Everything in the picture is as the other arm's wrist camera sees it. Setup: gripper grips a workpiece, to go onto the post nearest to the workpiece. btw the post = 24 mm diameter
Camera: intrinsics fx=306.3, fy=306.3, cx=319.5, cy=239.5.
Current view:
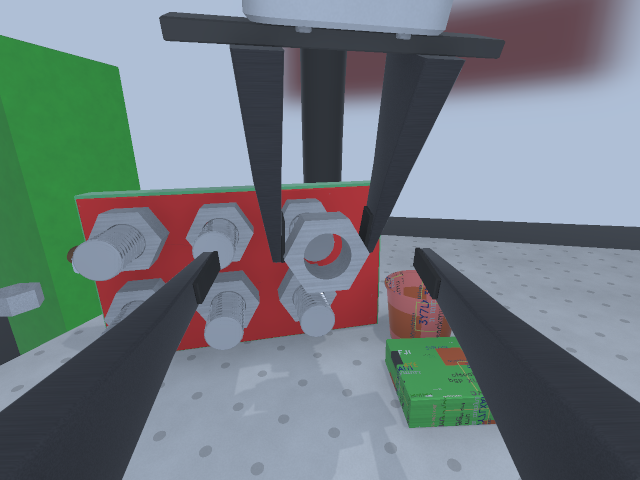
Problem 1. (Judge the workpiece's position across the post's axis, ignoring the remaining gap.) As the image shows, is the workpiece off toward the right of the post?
Yes
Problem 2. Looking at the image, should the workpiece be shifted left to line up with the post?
Yes
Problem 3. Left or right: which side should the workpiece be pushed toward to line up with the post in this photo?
left
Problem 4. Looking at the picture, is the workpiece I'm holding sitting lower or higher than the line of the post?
higher
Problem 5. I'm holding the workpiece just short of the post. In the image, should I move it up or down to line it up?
down
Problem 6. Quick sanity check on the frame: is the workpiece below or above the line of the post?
Above
